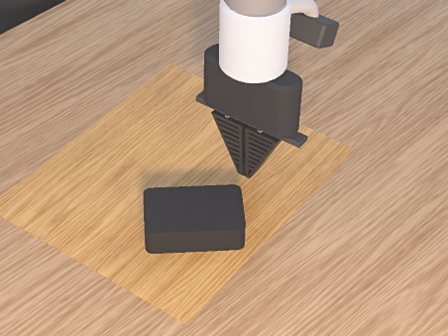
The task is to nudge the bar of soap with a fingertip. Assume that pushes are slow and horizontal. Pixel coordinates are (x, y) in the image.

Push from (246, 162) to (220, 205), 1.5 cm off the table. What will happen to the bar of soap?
It slides, and turns clockwise by about 15° (seen from above).
